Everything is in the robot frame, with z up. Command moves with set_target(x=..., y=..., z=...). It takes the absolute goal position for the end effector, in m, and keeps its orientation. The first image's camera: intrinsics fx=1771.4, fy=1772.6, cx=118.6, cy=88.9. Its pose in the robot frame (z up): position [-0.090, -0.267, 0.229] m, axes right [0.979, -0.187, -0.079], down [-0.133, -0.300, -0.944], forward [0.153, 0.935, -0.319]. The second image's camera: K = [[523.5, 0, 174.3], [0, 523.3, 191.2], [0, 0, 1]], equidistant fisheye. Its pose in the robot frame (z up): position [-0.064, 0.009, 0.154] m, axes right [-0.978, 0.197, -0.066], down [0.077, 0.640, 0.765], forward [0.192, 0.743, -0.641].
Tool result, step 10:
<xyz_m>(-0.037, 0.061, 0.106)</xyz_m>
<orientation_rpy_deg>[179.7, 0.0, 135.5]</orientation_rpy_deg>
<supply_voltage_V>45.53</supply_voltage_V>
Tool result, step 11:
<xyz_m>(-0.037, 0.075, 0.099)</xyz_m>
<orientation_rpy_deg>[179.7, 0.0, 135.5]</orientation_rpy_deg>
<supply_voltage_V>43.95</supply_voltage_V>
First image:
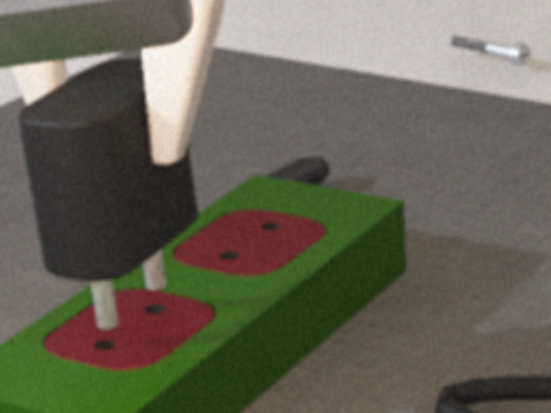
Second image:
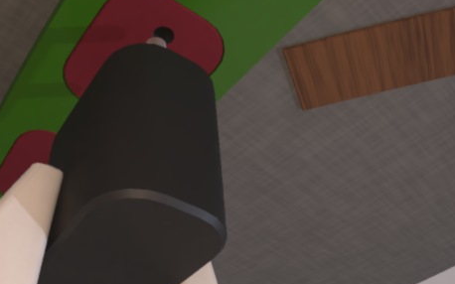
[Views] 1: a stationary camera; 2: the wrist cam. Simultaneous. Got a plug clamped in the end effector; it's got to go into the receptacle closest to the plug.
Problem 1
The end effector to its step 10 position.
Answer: set_target(x=-0.037, y=0.061, z=0.106)
